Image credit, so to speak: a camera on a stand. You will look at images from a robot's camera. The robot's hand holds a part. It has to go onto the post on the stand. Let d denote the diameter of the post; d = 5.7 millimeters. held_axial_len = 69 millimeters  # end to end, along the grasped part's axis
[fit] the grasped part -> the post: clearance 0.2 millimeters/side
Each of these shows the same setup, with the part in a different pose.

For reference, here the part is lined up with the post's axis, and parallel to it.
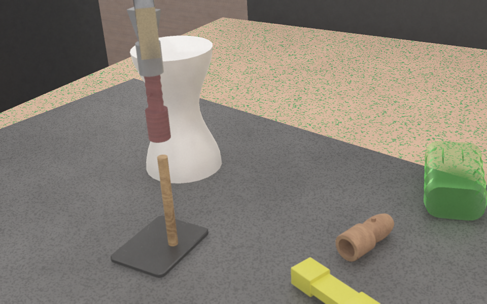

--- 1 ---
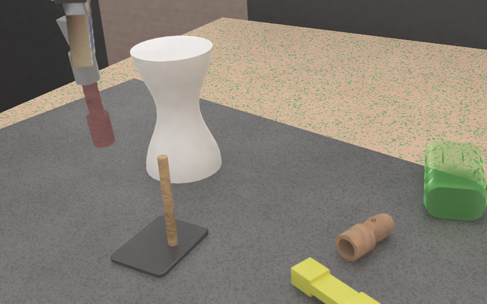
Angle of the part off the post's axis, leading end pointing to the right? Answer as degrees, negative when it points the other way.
+4
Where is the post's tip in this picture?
(162, 156)
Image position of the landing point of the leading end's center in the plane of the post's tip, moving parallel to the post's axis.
(107, 158)
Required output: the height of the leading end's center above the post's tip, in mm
9.7 mm

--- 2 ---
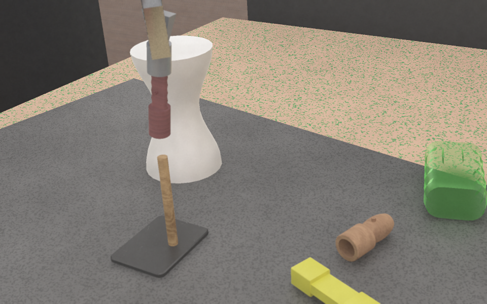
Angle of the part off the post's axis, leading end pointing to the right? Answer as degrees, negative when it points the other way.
-6
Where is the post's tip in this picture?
(162, 156)
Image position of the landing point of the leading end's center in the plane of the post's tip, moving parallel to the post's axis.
(161, 150)
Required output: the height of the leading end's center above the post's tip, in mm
10.5 mm

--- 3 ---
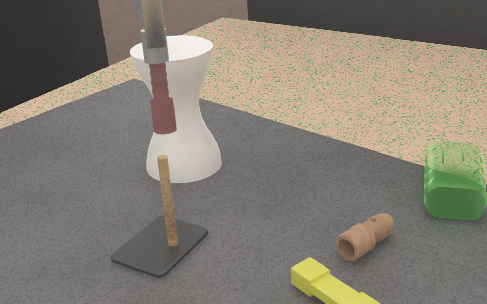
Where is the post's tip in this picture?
(162, 156)
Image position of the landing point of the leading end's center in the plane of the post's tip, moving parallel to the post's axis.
(168, 161)
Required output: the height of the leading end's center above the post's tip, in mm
17.8 mm

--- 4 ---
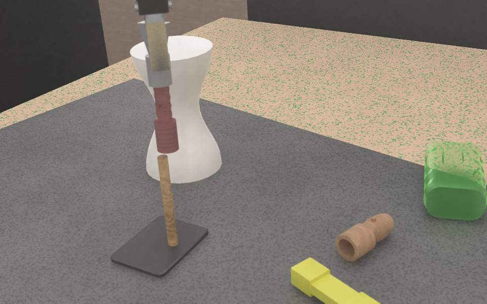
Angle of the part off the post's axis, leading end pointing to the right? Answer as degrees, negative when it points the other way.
0
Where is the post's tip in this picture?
(162, 156)
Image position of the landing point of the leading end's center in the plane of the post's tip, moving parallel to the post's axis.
(168, 154)
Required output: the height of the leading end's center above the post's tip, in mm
2.7 mm

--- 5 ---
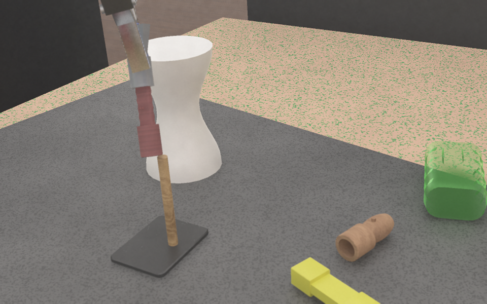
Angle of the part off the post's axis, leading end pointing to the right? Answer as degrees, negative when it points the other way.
0
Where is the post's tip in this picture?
(162, 156)
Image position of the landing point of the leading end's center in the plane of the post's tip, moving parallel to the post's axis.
(152, 159)
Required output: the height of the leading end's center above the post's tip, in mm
2.4 mm

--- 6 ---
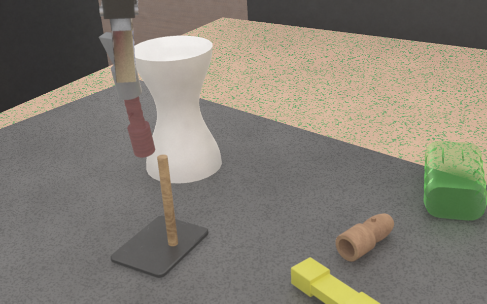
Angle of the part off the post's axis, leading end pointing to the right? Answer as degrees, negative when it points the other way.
+5
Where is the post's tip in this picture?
(162, 156)
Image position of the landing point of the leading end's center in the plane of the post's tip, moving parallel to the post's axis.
(145, 153)
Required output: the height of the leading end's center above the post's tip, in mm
1.1 mm

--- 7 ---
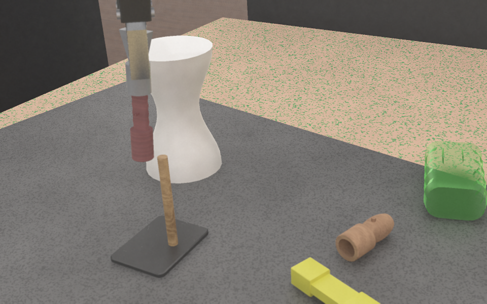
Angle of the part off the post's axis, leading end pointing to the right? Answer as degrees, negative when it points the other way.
-4
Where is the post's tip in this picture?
(162, 156)
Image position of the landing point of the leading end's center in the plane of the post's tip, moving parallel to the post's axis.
(143, 159)
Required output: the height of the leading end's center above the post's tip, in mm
1.2 mm
